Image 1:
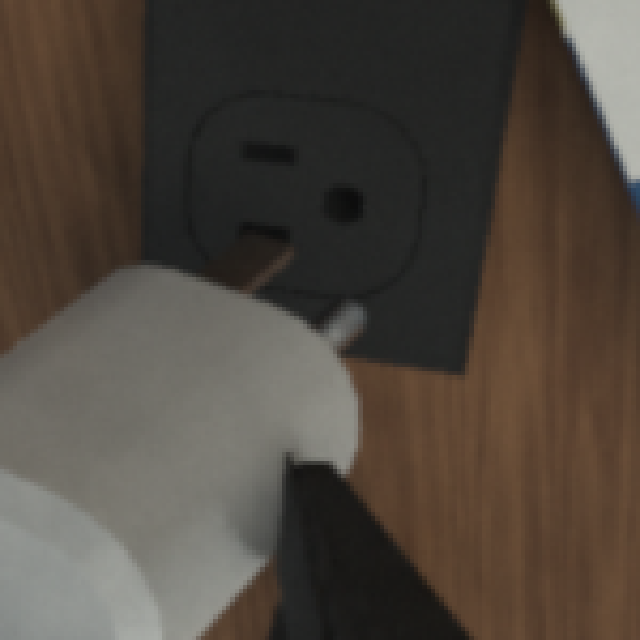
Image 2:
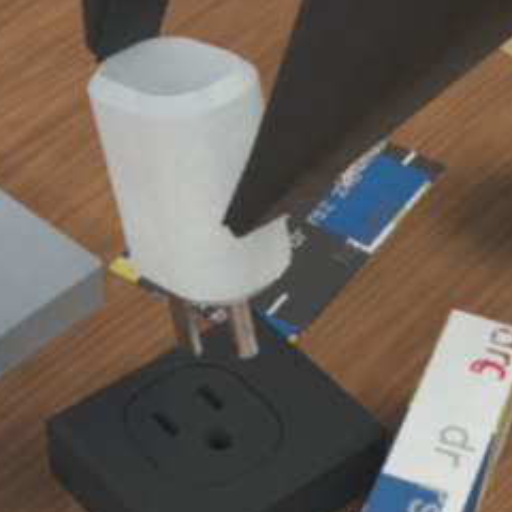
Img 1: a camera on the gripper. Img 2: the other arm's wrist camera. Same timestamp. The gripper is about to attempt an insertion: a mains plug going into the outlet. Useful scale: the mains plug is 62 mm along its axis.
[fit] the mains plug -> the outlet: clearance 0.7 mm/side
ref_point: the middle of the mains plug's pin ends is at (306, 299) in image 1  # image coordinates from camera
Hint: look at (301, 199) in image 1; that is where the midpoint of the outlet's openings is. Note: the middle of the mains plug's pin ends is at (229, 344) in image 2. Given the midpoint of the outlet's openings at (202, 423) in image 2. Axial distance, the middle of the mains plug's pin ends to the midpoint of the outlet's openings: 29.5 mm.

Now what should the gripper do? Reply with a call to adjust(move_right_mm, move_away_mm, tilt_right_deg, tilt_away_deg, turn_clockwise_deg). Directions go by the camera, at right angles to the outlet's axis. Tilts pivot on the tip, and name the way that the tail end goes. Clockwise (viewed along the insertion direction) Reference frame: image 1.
adjust(-5.1, 3.2, 18, -5, 0)
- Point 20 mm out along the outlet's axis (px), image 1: (273, 268)
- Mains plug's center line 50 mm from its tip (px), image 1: (61, 521)
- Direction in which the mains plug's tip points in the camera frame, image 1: [0.59, -0.46, 0.66]
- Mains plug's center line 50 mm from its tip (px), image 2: (180, 123)
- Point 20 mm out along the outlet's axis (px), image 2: (204, 363)
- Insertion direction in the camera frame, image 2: [0.01, 0.61, 0.79]
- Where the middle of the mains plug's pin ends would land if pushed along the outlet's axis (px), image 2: (225, 435)
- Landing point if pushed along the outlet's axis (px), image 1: (343, 192)
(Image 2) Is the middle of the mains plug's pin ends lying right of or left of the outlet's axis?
Right
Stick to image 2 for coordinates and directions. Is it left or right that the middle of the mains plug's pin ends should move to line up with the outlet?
Left
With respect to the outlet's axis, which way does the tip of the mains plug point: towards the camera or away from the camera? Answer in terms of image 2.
Towards
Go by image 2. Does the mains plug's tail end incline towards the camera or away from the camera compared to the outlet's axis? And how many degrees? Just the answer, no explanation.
Away, 14°
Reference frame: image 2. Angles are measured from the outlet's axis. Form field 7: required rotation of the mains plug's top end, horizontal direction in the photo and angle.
Right, 12°
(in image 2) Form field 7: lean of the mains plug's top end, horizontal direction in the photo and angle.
Left, 12°
